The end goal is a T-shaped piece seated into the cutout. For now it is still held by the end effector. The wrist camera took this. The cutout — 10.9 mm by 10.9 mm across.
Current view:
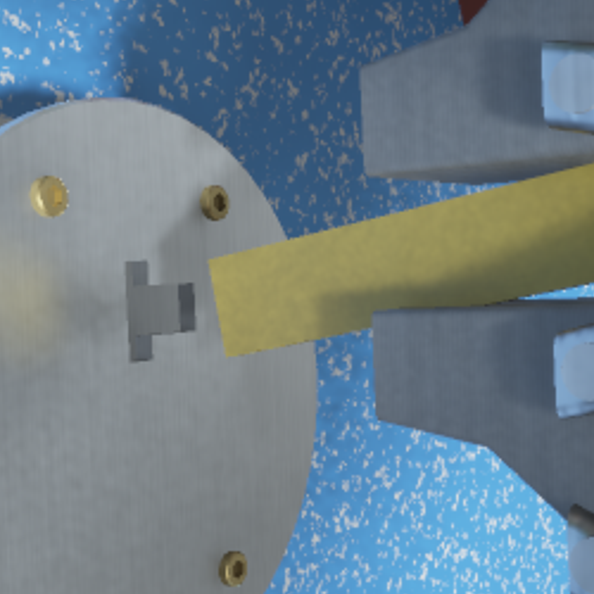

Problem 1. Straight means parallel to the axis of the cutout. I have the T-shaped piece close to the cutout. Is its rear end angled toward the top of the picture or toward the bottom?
Top
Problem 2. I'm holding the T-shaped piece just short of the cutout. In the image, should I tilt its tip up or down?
Up
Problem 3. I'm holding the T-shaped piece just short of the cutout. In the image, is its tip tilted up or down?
Down
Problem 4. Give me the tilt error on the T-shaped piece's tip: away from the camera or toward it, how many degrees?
Toward the camera, 7°
